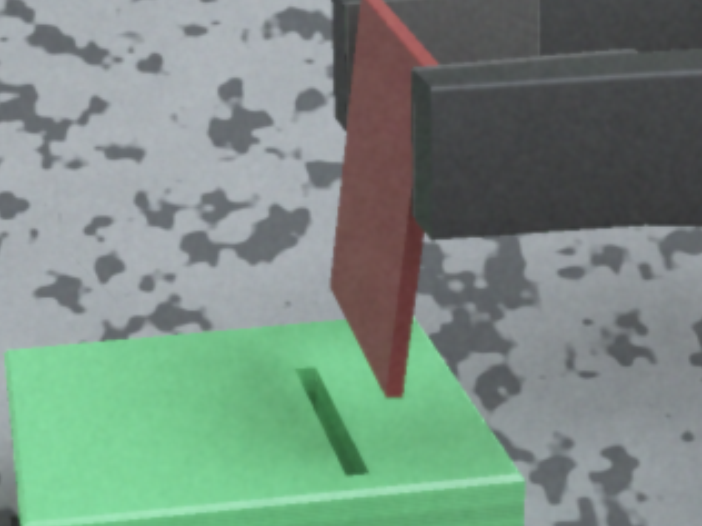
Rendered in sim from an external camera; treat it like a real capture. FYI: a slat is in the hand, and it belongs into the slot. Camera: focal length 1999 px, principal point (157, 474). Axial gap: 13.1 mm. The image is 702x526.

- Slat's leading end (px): (363, 340)
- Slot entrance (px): (329, 418)
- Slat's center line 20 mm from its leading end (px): (379, 208)
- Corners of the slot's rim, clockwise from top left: (294, 368), (315, 366), (369, 473), (345, 476)
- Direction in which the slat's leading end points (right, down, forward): [-0.06, 0.89, 0.44]
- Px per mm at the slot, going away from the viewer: 2.6
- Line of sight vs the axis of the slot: 67 degrees
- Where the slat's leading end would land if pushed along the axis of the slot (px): (365, 423)
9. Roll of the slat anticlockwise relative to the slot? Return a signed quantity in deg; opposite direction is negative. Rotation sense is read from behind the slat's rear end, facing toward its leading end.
0
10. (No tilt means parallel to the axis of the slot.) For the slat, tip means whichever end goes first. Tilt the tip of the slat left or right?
Right
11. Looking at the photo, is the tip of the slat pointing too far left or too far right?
It's pointing too far left.
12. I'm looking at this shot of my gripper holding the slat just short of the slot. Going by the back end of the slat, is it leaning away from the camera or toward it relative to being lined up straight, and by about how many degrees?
Toward the camera, 2°
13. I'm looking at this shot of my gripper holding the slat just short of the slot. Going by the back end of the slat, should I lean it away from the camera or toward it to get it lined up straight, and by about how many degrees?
Away from the camera, 2°
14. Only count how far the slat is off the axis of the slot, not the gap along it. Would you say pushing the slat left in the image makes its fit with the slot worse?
No
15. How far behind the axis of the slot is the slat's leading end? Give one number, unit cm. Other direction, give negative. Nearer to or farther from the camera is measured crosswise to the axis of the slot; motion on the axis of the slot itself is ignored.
-0.22
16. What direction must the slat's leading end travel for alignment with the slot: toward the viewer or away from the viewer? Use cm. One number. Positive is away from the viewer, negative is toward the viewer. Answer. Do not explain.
0.22
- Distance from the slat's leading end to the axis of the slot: 0.57 cm
